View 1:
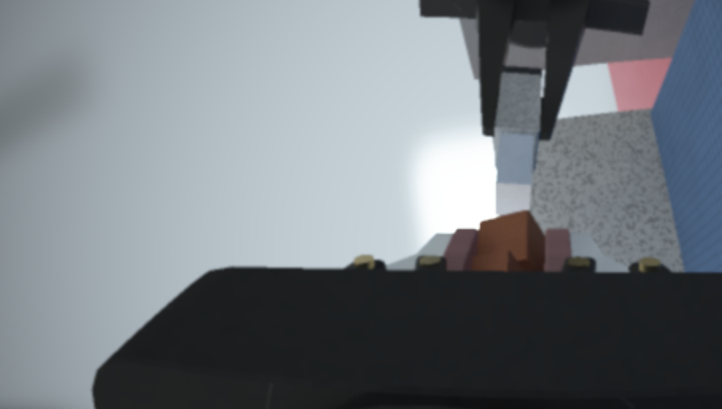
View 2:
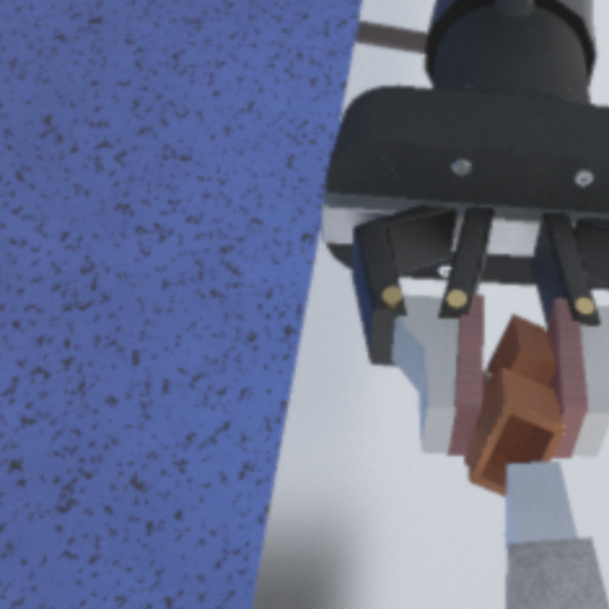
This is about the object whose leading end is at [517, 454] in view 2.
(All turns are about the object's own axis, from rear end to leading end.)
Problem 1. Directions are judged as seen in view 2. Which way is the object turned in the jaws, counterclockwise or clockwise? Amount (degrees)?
21° clockwise
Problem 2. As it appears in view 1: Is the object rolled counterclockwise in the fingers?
yes
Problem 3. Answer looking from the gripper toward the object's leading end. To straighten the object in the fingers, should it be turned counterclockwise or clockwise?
clockwise
